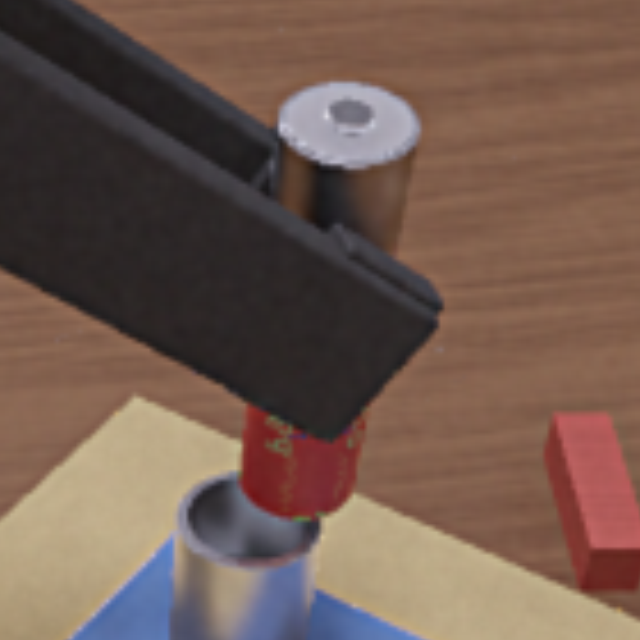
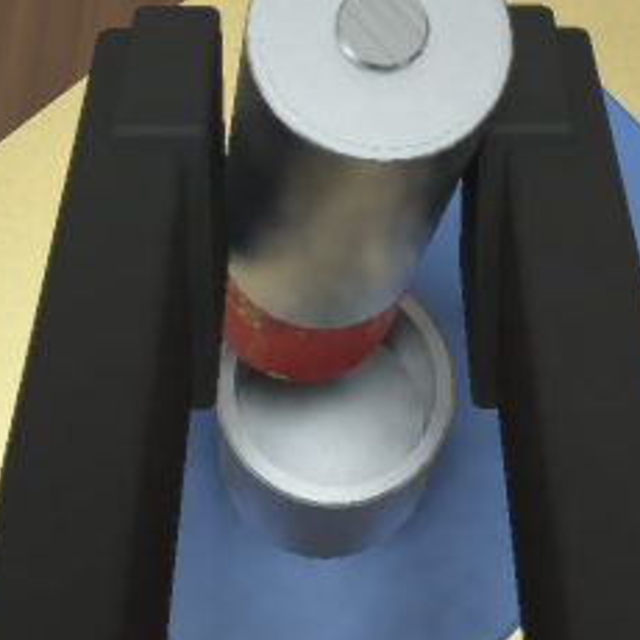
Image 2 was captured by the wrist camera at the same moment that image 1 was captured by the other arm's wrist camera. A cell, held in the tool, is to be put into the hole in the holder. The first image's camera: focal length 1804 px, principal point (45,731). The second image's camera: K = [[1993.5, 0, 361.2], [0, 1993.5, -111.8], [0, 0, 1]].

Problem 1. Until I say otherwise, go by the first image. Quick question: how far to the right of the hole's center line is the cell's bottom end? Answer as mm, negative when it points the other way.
+6.6
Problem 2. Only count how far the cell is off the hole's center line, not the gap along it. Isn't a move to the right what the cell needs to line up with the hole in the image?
No
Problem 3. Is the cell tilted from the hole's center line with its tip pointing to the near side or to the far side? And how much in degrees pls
3° to the far side
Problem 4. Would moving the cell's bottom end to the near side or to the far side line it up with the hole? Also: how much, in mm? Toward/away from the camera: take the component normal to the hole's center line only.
6.2 mm to the near side
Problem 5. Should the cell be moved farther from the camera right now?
No
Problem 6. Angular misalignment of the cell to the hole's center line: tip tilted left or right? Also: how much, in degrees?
1° left
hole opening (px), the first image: (249,517)
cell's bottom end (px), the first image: (296,480)
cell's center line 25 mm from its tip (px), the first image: (314,359)
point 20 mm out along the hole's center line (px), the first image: (259,418)
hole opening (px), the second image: (335,382)
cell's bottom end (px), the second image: (302,287)
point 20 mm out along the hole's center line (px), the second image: (344,329)
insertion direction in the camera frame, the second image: [-0.05, 0.45, 0.89]
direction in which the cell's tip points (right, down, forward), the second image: [-0.11, 0.44, 0.89]
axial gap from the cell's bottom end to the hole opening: 3.1 mm
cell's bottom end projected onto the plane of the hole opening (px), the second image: (302,296)
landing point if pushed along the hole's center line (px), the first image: (294,495)
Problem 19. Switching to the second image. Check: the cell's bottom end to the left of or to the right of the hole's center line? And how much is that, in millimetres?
3.3 mm left
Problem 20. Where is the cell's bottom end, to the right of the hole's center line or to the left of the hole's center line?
left
